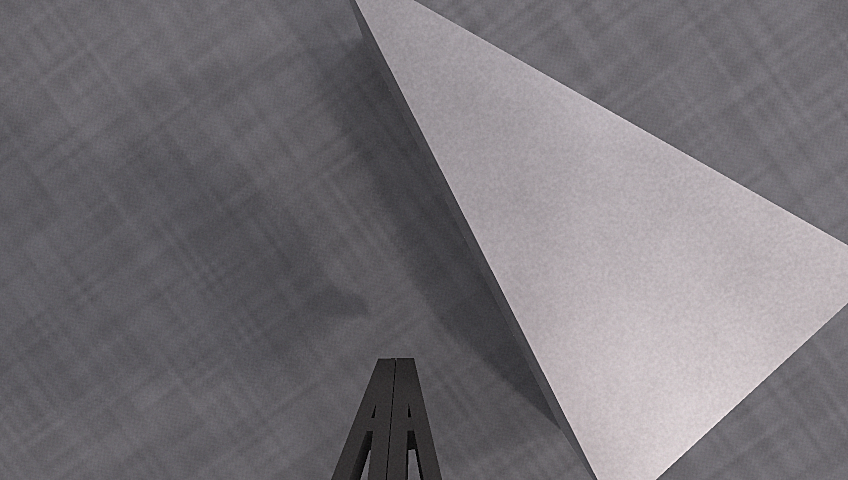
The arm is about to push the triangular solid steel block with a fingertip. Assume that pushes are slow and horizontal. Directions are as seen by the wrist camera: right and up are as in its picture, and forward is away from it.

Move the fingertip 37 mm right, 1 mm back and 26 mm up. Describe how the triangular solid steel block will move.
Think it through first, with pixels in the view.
The push goes from (396, 365) to (549, 258).
In the view, it goes mostly right.
The center of mass is at (579, 243). Projected to the push's height, it's at (574, 243).
The push's line passes through the center of mass.
Pushing right, through the center of mass, slides it with almost no turn.
Answer: It slides along with almost no turn.

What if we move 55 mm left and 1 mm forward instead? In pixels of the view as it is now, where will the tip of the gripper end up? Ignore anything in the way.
(172, 364)

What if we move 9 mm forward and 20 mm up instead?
(398, 279)
